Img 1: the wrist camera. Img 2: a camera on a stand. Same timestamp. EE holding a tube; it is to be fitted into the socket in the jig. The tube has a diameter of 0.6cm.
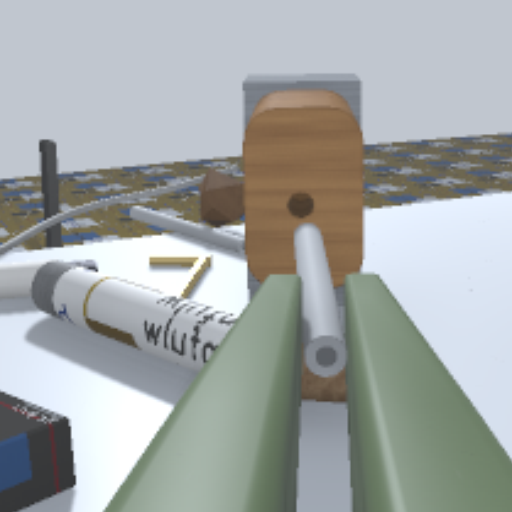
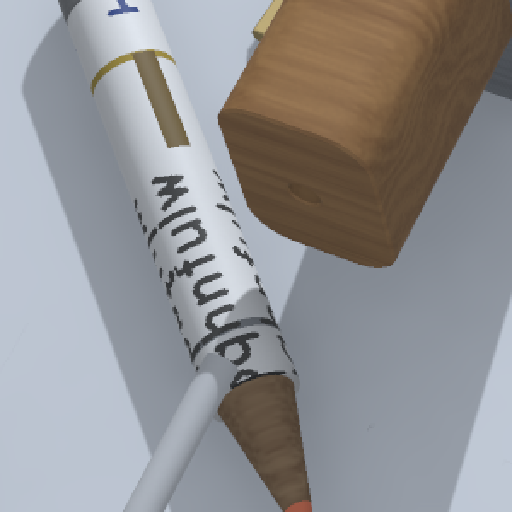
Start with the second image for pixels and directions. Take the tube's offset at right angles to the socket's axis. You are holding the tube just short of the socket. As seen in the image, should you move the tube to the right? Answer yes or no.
No
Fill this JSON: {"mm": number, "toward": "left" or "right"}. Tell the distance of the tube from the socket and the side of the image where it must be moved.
{"mm": 1, "toward": "left"}
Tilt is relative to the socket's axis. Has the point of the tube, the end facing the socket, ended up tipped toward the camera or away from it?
Away from it
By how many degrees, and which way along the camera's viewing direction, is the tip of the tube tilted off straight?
2.1° away from the camera
